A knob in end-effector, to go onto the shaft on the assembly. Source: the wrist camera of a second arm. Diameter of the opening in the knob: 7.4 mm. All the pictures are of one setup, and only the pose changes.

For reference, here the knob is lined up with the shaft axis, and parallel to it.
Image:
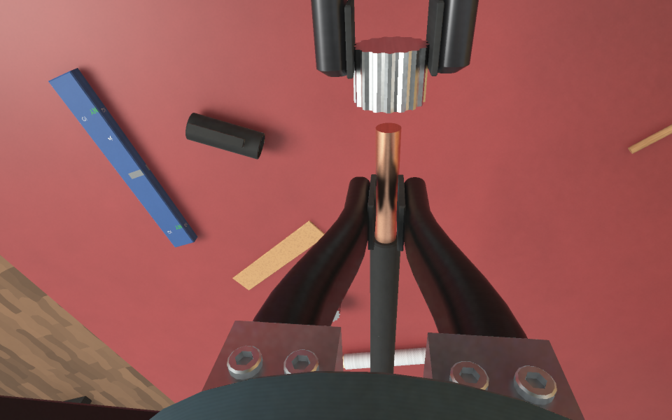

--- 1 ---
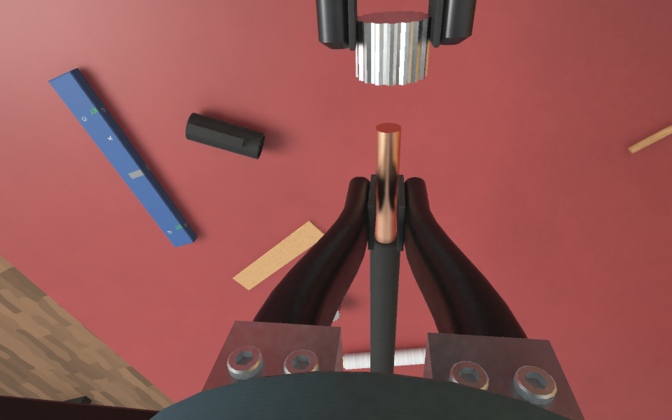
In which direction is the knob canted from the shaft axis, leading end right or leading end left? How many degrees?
0.0°
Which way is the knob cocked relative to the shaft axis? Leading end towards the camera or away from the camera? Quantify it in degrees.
0.0°
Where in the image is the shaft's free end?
[388, 127]

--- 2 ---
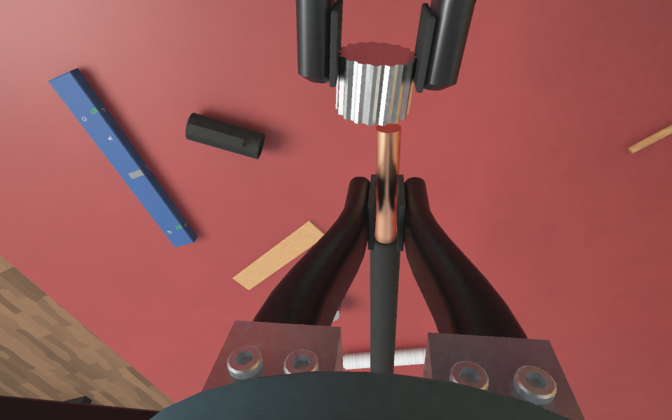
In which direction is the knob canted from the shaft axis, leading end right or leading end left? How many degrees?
5.4° left
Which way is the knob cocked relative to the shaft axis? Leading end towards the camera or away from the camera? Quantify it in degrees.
3.2° away
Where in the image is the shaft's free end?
[388, 127]

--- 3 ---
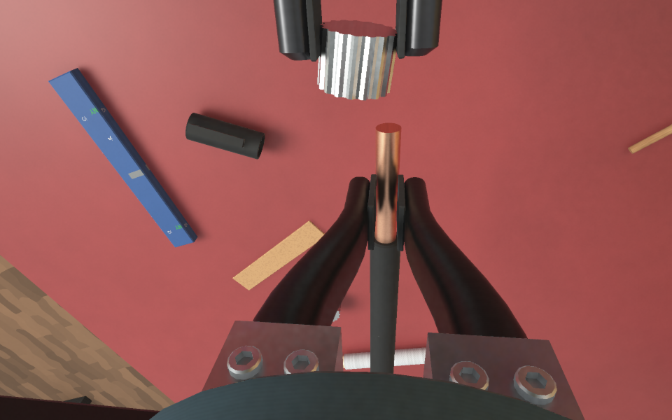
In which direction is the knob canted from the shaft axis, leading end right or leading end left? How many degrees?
7.6° left
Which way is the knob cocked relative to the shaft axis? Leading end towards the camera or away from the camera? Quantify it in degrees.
0.5° away
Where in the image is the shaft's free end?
[388, 127]

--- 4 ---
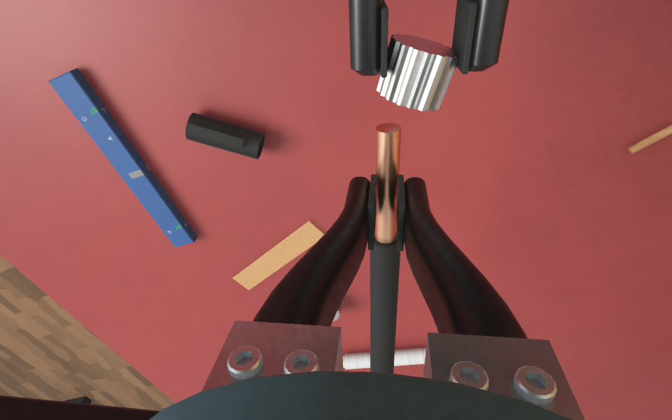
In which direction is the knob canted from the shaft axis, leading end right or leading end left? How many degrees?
15.4° left
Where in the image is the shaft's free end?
[388, 127]

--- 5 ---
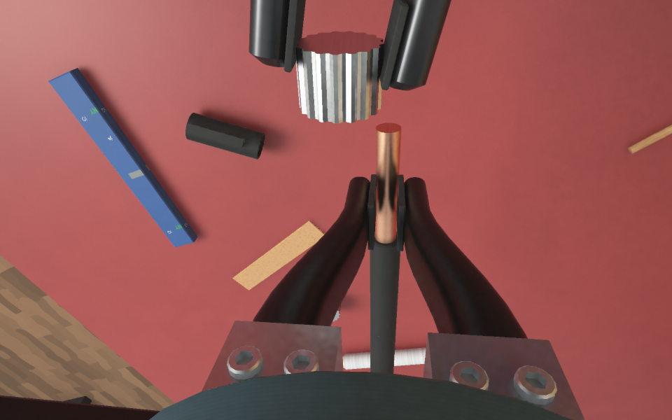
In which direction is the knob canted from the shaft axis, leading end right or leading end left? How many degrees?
2.0° left
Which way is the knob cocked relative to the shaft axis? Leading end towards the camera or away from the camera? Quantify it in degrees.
2.5° away
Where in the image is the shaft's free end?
[388, 127]

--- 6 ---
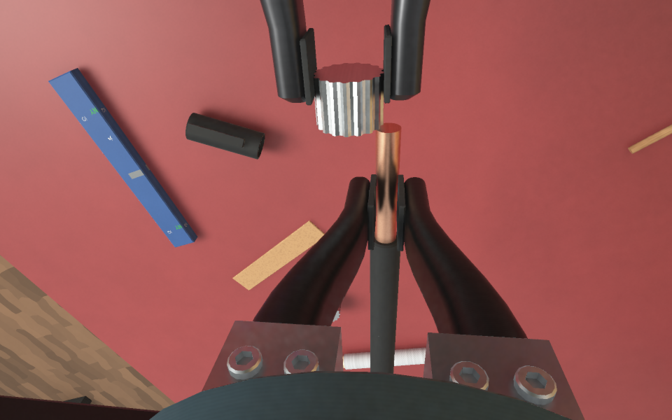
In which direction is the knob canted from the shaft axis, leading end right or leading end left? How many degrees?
0.0°
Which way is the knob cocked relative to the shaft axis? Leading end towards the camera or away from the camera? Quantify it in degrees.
0.0°
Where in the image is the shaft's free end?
[388, 127]
